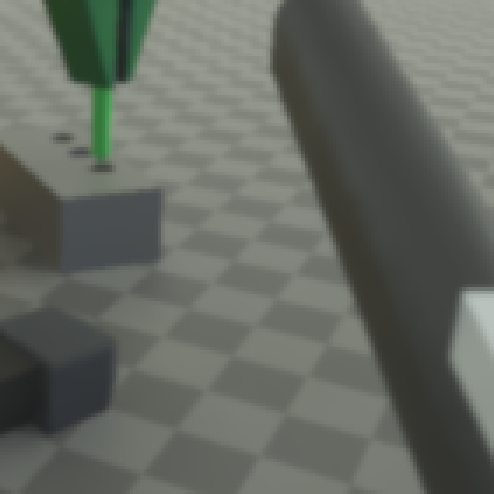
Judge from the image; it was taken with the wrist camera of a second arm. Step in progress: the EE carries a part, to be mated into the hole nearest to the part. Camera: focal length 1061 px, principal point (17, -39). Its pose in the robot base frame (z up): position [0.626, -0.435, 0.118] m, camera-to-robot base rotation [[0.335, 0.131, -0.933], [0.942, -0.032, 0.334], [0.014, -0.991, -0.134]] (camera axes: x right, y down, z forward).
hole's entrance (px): (100, 167)
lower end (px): (100, 159)
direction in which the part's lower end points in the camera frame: [-0.01, 0.99, 0.13]
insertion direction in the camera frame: [-0.01, 0.99, 0.13]
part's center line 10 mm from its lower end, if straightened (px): (100, 125)
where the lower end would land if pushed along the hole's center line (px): (99, 166)
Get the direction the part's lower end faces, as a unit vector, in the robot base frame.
[0.00, 0.00, -1.00]
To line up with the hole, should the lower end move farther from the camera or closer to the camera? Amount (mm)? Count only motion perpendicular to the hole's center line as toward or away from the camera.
Can't tell exactly from this view: somewhere between 7.0 mm closer and 6.0 mm farther. I'd look again from closer, or from another side.
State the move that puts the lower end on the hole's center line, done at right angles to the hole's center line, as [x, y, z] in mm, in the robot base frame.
[0.9, -0.4, 0.0]
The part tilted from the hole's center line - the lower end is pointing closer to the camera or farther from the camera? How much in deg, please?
Hard to tell from this view: probably between 22° closer and 15° farther. A closer look or another angle would help.
